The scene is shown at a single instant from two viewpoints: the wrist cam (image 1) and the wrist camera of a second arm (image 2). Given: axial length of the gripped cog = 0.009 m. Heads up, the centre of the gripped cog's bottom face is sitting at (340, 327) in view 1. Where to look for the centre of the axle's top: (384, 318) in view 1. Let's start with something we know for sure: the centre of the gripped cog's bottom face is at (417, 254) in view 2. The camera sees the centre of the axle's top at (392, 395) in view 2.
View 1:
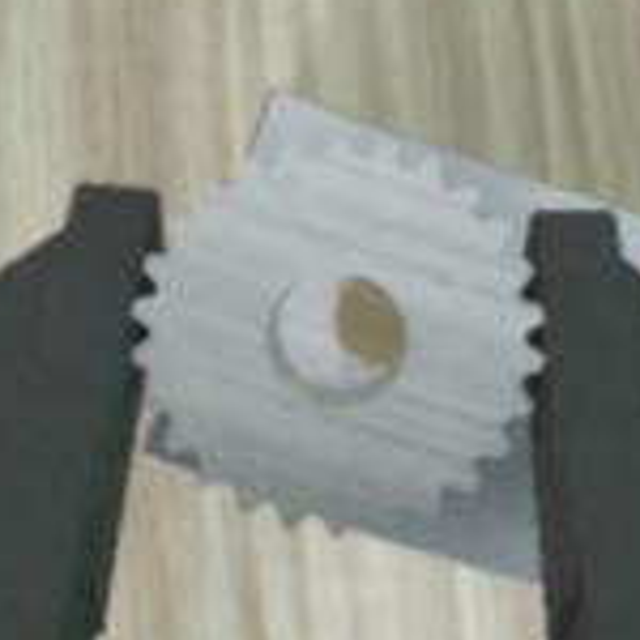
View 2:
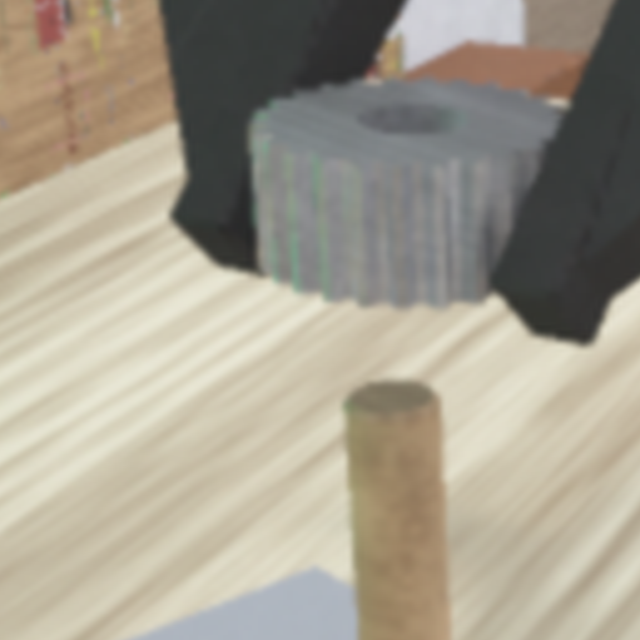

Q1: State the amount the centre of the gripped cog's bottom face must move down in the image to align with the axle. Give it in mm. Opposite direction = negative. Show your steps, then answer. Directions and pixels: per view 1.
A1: Leading end at (340, 327), axle at (384, 318)
Gap along the axis ≈ 11.1 mm
Pushed straight on, it lands at (342, 316)
Its miss has a component of 2.5 px up in the image
Scale that way ≈ 14.74 px/mm
Offset = 2.5 / 14.74 = 0.2 mm
So: 0.2
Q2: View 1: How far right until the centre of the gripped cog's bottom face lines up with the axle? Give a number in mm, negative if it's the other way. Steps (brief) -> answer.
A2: Leading end at (340, 327), axle at (384, 318)
Gap along the axis ≈ 11.1 mm
Pushed straight on, it lands at (342, 316)
Its miss has a component of 42.2 px left
Scale that way ≈ 15.14 px/mm
Offset = 42.2 / 15.14 = 2.8 mm
So: 2.8
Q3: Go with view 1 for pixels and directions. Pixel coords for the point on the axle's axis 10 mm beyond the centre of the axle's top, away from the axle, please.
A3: (388, 328)
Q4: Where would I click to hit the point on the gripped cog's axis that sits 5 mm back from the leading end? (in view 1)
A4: (339, 333)
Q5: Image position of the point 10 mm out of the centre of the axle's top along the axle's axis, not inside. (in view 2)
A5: (385, 262)
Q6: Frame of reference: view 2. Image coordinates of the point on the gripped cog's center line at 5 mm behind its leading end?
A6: (415, 183)
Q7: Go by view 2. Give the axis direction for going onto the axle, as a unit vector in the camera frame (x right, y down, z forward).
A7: [-0.01, 0.90, 0.44]
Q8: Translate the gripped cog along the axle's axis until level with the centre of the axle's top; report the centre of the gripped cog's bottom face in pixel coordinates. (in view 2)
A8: (424, 404)
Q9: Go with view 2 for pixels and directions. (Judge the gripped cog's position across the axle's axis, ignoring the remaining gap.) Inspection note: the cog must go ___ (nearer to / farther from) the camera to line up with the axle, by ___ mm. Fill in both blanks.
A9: Farther from, 1.7 mm
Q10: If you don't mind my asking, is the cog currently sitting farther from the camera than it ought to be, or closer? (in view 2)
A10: closer
